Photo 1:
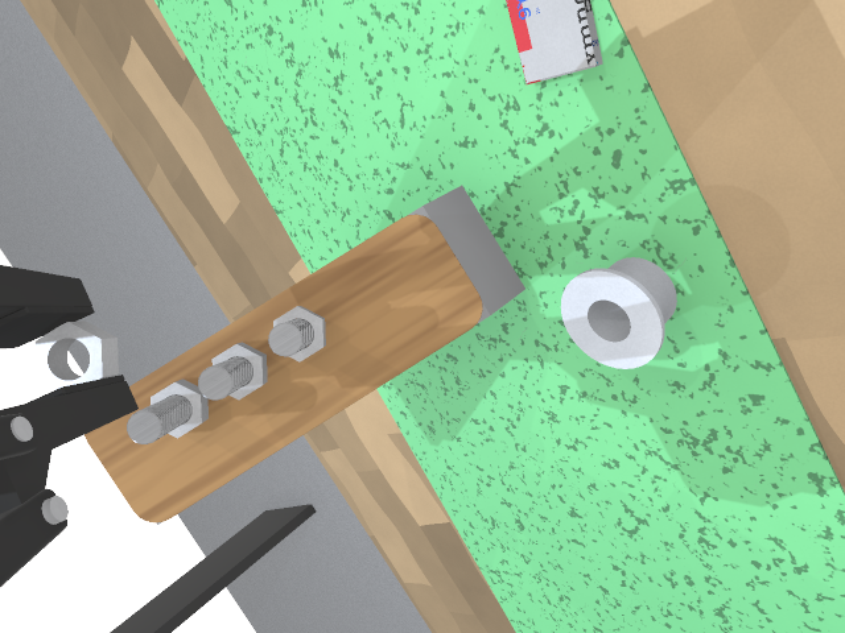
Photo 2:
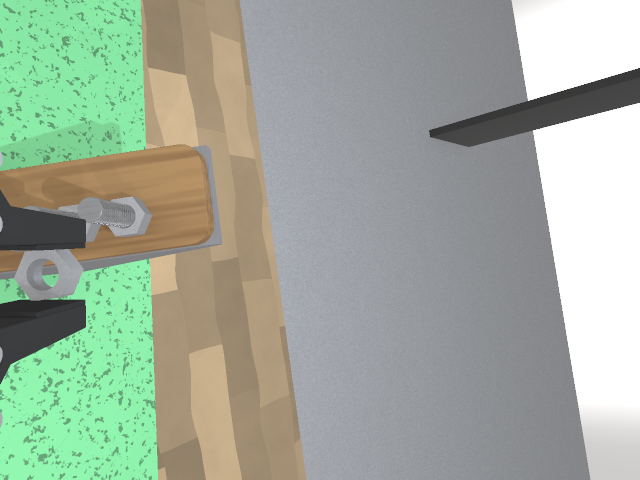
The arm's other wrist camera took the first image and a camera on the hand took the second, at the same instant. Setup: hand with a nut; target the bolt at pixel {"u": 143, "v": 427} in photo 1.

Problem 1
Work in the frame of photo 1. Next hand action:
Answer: Swing the nut's back end 2.5 deg down in the image and 3.0 deg closer to the camera, pivoting on its leading end. Move the nut 23 mm down in the image. Then slide it straight on.

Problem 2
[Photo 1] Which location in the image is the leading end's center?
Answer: (87, 356)

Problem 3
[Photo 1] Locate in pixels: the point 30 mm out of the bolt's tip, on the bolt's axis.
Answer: (95, 453)

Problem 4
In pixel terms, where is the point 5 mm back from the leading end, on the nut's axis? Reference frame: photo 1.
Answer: (76, 358)

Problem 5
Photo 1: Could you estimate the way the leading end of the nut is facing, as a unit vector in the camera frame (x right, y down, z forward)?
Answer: [0.00, 0.00, 1.00]

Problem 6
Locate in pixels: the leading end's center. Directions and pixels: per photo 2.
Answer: (57, 272)

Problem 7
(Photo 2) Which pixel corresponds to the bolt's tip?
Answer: (89, 209)

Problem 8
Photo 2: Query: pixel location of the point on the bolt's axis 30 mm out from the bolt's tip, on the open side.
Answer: (38, 200)

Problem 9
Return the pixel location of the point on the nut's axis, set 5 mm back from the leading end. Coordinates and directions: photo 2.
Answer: (48, 273)

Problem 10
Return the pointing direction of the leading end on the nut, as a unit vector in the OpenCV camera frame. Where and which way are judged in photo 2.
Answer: [0.00, 0.00, 1.00]

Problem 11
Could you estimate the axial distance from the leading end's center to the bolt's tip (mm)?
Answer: 16 mm

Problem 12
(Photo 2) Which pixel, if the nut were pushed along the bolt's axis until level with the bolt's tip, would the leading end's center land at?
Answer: (83, 271)

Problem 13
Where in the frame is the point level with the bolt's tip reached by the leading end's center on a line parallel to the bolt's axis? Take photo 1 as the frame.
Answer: (114, 351)
